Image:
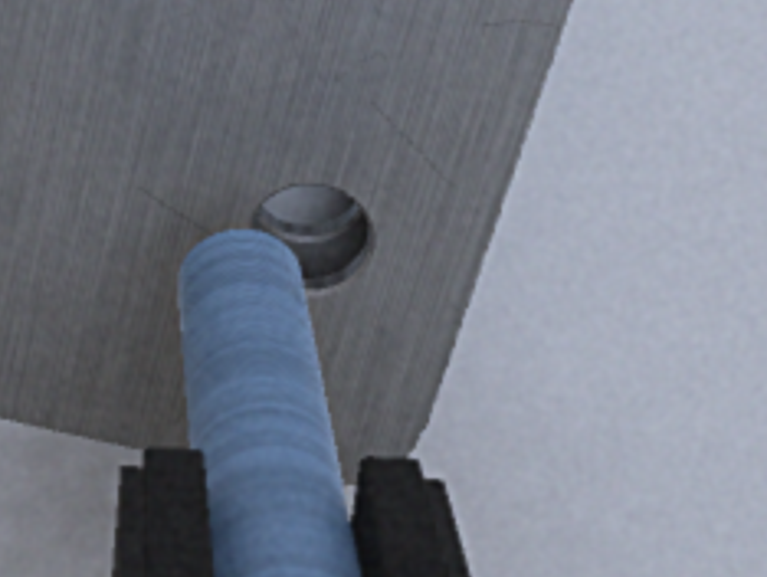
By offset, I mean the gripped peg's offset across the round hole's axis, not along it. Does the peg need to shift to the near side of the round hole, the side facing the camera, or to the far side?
far

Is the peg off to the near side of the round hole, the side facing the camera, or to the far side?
near

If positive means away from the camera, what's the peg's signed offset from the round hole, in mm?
-10 mm

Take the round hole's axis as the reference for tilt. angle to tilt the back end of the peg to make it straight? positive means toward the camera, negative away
+3°

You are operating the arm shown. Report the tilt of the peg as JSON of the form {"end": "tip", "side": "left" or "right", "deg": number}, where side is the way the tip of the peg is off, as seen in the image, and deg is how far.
{"end": "tip", "side": "left", "deg": 5}

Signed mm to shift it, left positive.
-10 mm

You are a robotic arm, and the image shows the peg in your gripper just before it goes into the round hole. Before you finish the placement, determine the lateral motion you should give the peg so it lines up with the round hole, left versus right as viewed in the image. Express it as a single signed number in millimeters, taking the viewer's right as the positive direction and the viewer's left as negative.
+10 mm
